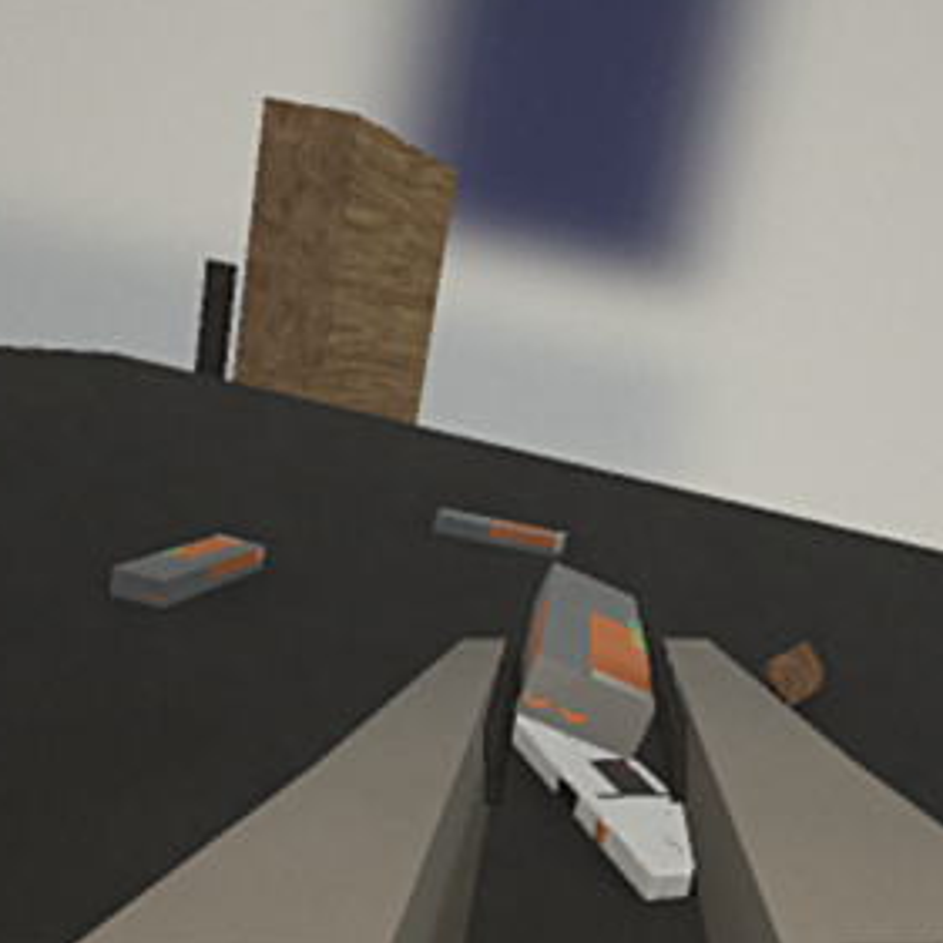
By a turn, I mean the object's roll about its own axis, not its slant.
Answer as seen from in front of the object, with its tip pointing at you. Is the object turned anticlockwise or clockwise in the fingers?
anticlockwise

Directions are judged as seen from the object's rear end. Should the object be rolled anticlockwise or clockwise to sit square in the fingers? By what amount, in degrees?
25° anticlockwise
